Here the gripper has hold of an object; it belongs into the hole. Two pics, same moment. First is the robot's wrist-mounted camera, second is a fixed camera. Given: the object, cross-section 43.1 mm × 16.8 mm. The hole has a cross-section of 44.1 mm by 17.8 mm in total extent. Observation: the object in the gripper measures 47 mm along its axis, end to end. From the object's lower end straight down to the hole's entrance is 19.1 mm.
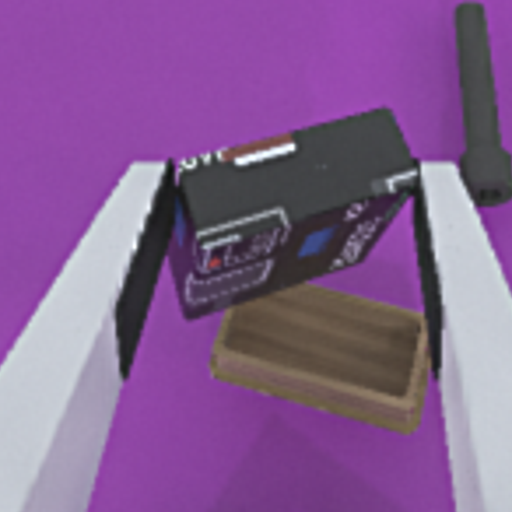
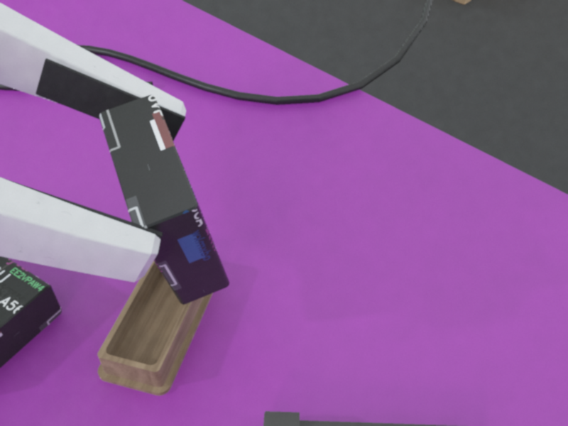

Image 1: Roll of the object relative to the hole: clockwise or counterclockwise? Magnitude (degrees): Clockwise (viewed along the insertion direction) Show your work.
Across its bottom, its midline runs from (176, 284) to (351, 228)
Matched to the hole, that would run from (180, 223) to (355, 286)
So it's rolled about 37° counterclockwise
Answer: counterclockwise, 37°
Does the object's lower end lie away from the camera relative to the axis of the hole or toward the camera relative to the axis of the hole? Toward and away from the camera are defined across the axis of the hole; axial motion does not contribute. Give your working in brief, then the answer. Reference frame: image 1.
Image 1: bottom at (267, 254), hole at (322, 334)
Image 2: bottom at (186, 242), hole at (157, 305)
Let g be the gap along the axis, d the offset away from image 1's camera, and s the offset to the right in image 1
s ≈ -10.0 mm
In image 1 it looks 17.6 mm out along the axis: 0.34 g + 0.94 d + 0.06 s = 17.6
In image 2 it looks 17.7 mm out along the axis: 0.6 g - 0.13 d - 0.78 s = 17.7
Solving: g = 19.2 mm, d = 12.4 mm
Answer: away
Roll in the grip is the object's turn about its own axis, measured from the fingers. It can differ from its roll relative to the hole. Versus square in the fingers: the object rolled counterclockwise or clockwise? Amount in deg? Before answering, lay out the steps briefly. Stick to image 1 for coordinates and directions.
Across its bottom, its midline runs from (176, 284) to (351, 228)
Square in the fingers, that would run from (174, 248) to (358, 261)
So it's rolled about 21° counterclockwise
Answer: counterclockwise, 21°
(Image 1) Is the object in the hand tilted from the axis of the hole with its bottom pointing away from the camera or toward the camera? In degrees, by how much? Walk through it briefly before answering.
Bottom at (267, 254)
30 mm back along its center line: (288, 206)
If it were straight, that would be at (256, 189)
The difference has a component of 19.4 px toward the camera
At about 4.56 px/mm, that's 19.4 / 4.56 = 4.3 mm
Its top leans asin(4.3 / 30) = 8° that way, so its bottom points away from the camera
Answer: away, 8°
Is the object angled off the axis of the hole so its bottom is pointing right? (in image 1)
no
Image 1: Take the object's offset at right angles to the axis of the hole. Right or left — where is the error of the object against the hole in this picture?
Left
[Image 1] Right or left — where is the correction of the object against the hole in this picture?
Right
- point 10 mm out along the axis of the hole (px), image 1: (320, 317)
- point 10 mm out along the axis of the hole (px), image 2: (153, 287)
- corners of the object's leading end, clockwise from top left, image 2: (148, 203), (190, 186), (229, 285), (182, 304)
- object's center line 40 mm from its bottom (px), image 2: (152, 172)
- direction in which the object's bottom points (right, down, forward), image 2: [0.10, 0.52, 0.85]
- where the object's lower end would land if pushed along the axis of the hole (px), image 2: (192, 277)
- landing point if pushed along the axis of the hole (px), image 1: (273, 289)
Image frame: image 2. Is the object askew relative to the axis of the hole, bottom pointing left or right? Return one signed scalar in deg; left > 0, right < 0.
-9
